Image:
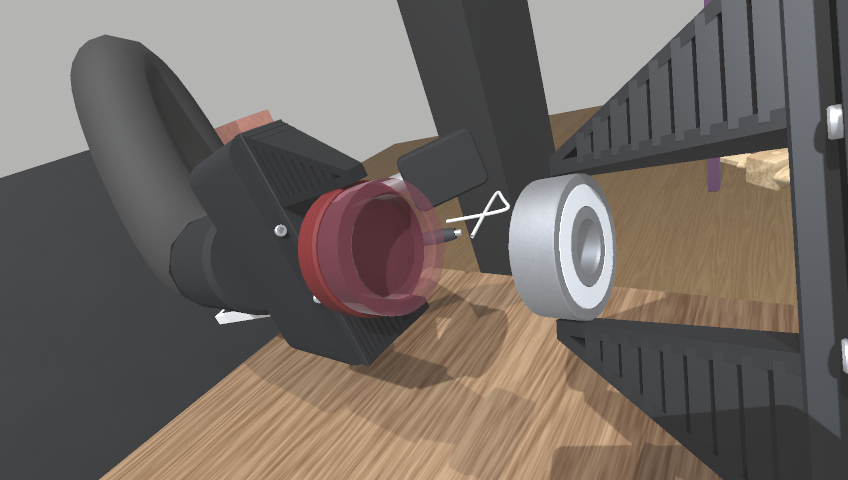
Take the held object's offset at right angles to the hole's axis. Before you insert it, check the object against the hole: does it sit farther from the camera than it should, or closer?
Farther
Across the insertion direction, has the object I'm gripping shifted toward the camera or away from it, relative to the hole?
It has shifted away from the camera.
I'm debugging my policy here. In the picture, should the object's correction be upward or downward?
Upward
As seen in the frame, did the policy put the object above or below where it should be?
Below
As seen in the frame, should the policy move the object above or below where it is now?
Above
